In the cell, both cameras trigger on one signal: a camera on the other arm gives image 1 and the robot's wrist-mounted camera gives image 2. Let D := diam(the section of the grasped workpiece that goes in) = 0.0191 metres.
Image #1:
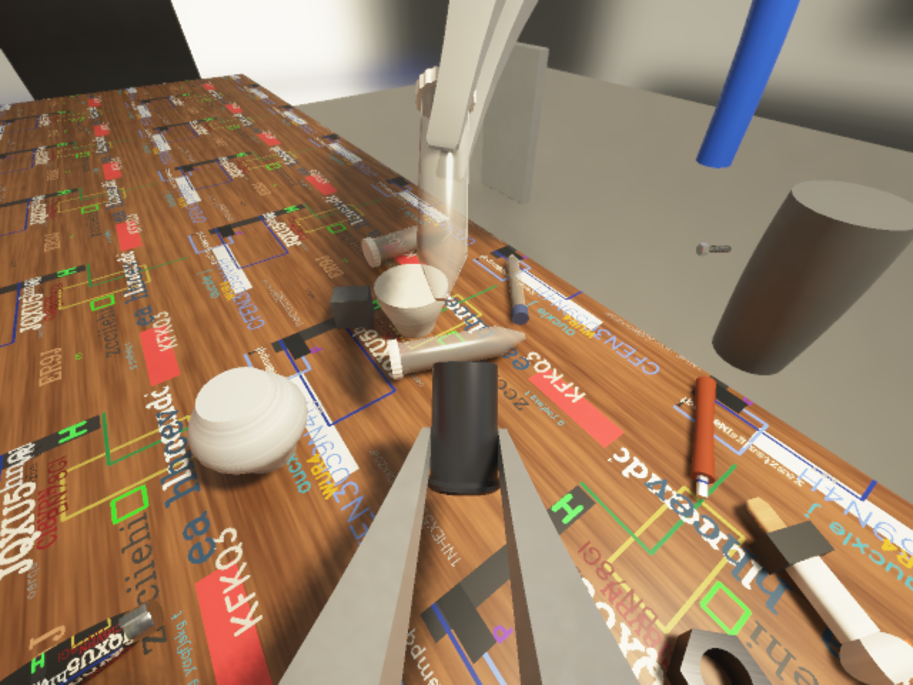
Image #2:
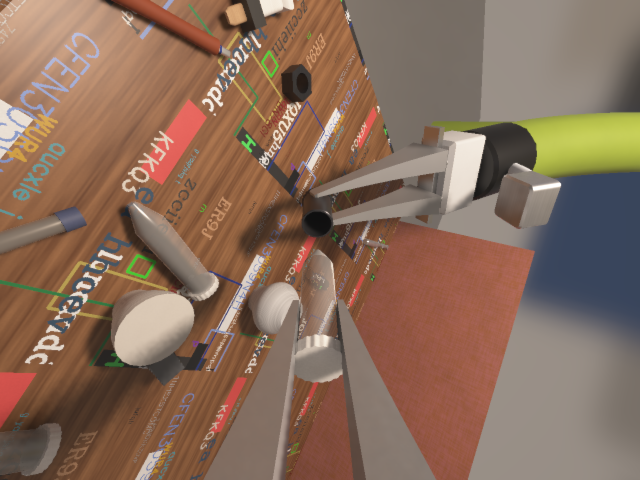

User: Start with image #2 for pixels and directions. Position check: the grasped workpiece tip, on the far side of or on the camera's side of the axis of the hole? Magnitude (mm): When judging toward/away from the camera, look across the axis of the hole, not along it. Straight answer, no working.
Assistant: 9 mm to the far side
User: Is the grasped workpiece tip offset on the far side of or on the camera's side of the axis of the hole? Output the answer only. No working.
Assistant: far side
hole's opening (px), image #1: (465, 363)
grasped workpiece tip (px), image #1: (440, 299)
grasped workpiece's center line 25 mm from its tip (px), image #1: (442, 235)
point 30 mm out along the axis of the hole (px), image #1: (466, 282)
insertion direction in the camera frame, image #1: [-0.02, 0.99, -0.13]
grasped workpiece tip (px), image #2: (317, 252)
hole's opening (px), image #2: (317, 224)
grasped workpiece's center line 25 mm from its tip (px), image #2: (317, 275)
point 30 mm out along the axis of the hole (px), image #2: (317, 245)
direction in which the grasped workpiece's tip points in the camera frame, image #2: [-0.01, -0.51, 0.86]
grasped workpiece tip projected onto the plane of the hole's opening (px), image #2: (317, 235)
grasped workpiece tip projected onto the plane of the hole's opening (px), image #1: (439, 363)
